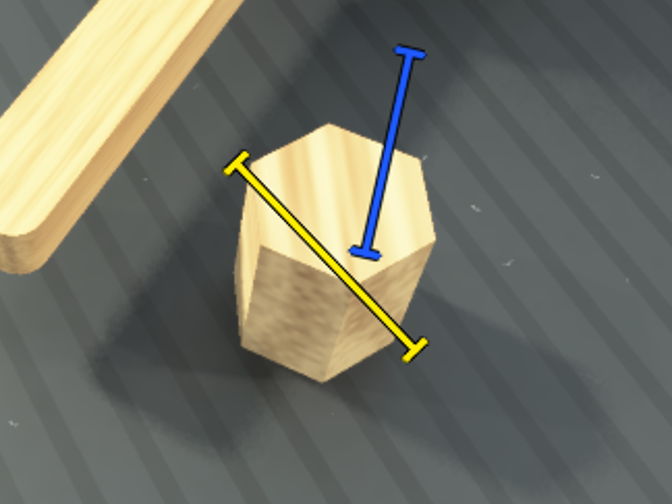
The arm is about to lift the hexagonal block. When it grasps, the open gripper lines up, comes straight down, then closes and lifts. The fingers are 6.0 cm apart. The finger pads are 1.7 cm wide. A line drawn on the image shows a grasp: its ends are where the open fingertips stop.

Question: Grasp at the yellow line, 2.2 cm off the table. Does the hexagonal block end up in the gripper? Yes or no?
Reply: Yes
